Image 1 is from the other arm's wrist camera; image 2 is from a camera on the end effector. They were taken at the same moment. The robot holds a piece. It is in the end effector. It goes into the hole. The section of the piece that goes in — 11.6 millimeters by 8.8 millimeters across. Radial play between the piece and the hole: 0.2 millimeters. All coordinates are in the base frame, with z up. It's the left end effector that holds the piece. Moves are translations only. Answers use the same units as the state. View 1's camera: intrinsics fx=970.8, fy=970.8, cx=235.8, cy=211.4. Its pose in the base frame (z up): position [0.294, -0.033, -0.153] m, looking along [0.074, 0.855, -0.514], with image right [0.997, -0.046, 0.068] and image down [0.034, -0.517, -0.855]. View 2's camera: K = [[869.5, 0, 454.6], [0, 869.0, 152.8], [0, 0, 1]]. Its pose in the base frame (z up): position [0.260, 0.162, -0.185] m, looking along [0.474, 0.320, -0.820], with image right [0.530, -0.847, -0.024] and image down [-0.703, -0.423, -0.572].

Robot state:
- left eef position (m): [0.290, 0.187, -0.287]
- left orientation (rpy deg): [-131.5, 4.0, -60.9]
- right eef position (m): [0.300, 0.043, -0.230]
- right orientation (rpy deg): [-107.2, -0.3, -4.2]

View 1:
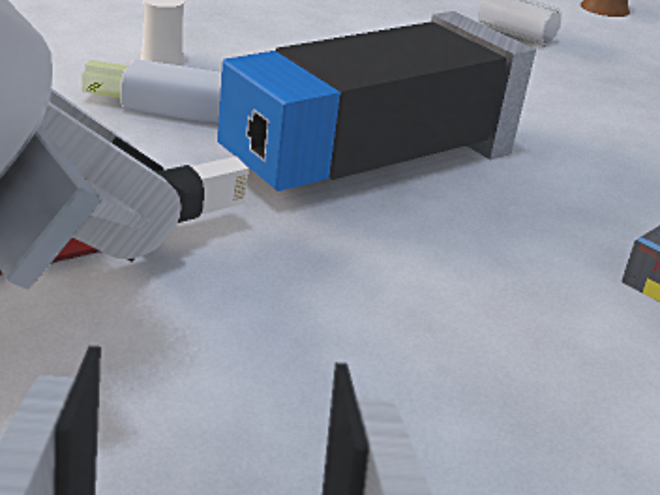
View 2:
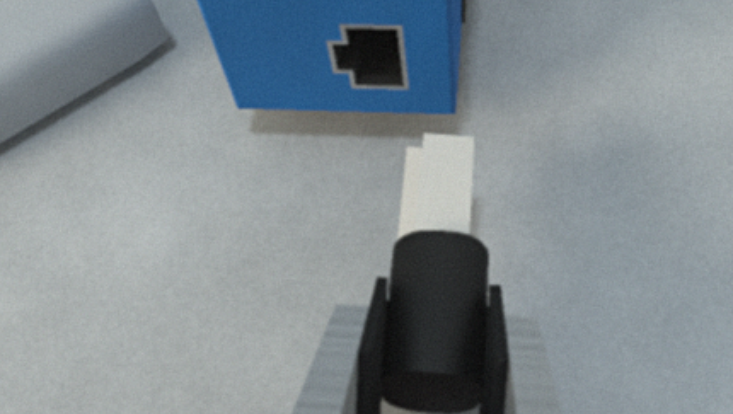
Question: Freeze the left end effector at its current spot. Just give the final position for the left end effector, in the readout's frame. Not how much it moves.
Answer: [0.290, 0.187, -0.287]
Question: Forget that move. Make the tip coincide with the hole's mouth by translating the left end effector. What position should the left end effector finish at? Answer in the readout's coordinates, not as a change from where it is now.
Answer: [0.296, 0.202, -0.281]
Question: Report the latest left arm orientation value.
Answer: [-131.5, 4.0, -60.9]
